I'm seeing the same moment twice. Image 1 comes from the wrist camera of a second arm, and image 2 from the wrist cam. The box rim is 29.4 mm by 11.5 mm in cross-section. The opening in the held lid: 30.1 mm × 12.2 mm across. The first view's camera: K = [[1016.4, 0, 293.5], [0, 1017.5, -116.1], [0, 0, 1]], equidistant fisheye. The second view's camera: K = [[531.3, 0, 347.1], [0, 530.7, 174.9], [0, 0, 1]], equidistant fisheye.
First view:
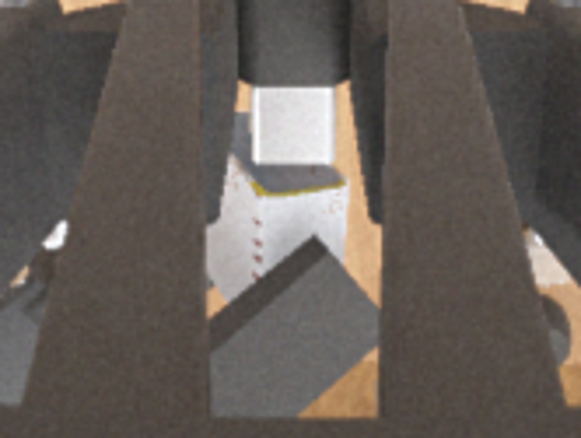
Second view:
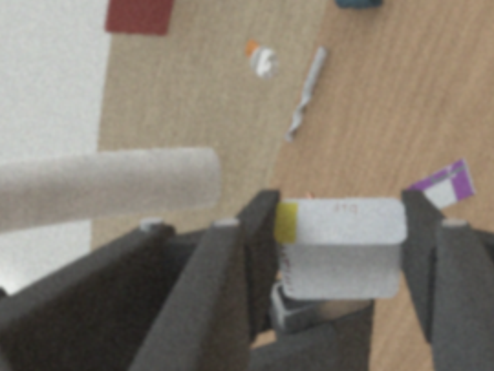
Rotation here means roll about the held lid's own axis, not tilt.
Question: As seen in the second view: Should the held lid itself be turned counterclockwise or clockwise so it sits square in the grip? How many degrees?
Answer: 0 degrees
